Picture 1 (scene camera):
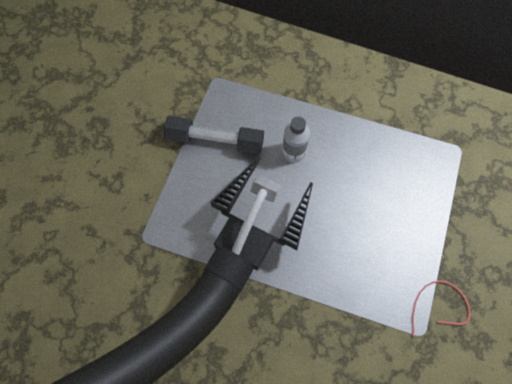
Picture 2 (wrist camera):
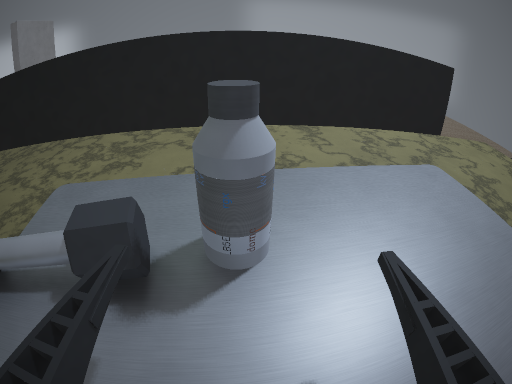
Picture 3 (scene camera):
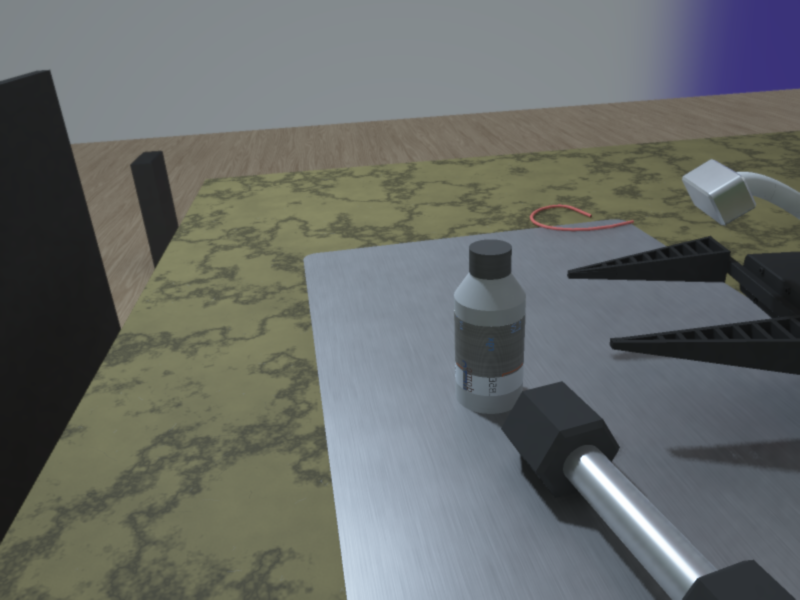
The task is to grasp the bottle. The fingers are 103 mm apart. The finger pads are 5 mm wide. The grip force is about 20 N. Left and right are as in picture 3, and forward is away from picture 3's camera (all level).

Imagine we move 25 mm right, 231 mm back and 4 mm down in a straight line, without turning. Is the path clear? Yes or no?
Yes
